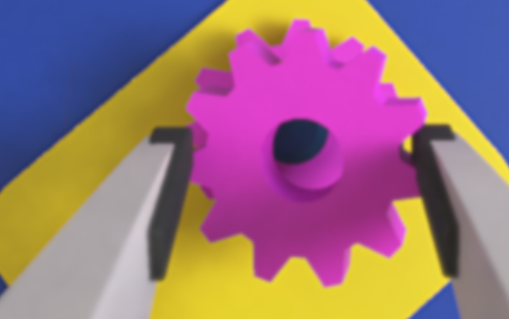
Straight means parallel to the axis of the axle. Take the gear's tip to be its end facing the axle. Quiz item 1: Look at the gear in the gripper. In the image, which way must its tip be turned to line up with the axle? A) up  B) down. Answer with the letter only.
B
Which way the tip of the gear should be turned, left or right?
It should be turned to the left.
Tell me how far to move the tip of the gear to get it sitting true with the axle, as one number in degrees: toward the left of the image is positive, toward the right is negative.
10°
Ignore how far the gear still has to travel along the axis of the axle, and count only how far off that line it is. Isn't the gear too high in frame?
No
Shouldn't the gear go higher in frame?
Yes
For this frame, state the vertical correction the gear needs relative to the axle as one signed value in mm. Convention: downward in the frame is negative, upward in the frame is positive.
+3.4 mm
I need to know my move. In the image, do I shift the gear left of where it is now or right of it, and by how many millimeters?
Left of it, 3.1 mm
